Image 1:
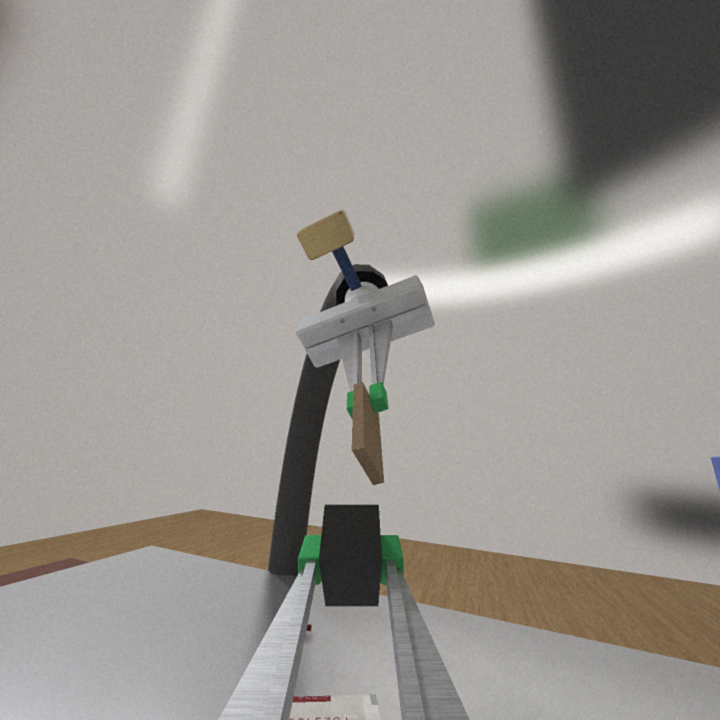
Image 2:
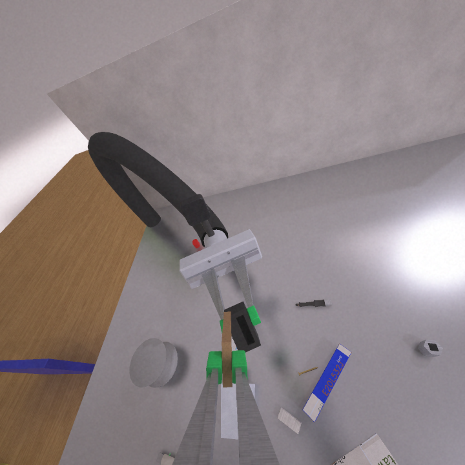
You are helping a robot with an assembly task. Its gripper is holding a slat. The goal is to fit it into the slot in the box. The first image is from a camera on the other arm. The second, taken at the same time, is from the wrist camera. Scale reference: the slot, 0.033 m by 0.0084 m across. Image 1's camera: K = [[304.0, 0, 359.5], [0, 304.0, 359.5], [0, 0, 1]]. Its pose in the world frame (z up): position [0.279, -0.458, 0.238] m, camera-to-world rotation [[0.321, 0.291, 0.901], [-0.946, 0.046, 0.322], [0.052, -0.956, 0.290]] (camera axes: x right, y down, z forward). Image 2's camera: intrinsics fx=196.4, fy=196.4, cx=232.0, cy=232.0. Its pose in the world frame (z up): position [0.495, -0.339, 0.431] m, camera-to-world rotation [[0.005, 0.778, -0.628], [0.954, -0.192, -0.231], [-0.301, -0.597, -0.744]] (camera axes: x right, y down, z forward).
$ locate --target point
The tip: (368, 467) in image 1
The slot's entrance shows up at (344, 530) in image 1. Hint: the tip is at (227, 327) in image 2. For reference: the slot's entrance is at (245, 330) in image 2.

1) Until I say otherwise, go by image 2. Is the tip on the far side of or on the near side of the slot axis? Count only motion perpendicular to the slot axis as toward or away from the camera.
Near side

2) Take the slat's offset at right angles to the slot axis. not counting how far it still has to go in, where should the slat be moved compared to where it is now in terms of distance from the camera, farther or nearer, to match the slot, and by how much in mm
farther, 15 mm

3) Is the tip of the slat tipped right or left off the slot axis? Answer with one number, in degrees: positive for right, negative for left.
0.0

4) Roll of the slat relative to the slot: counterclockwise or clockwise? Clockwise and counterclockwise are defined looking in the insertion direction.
Clockwise

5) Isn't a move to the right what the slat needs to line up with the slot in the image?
Yes
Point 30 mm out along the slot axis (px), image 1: (347, 479)
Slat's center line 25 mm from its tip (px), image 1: (367, 433)
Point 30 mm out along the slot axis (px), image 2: (248, 345)
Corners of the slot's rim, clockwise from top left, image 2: (236, 318), (243, 315), (254, 342), (248, 345)
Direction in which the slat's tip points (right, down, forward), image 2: [-0.01, 0.02, 1.00]
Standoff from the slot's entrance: 23 mm
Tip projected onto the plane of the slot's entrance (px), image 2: (227, 318)
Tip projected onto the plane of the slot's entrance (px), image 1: (369, 506)
